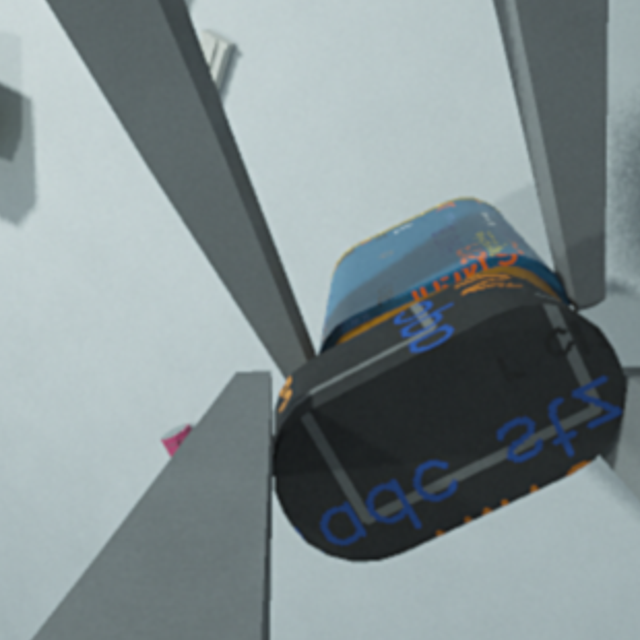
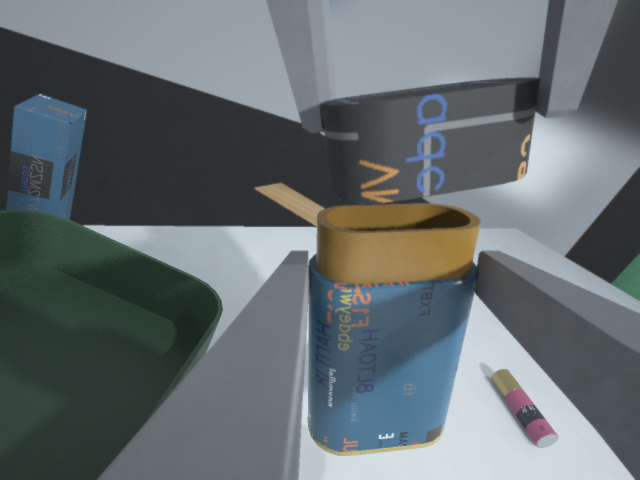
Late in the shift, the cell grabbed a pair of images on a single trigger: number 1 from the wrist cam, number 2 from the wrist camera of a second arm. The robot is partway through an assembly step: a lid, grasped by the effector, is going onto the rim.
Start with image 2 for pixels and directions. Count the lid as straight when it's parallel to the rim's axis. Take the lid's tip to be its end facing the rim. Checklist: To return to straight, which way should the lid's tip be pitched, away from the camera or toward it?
The tip should be pitched 3° toward the camera.
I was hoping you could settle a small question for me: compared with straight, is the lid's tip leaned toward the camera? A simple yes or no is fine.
No
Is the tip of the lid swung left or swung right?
It's swung right.
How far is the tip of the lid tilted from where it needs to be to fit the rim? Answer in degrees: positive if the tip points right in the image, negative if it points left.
+7°
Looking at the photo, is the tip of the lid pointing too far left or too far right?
It's pointing too far right.
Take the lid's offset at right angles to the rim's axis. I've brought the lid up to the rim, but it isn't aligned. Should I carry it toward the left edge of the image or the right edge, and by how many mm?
The left edge, 7 mm
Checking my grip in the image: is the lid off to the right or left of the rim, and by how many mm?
Right, 7 mm
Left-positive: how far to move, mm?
7 mm
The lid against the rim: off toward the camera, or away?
toward the camera
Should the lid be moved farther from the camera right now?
Yes
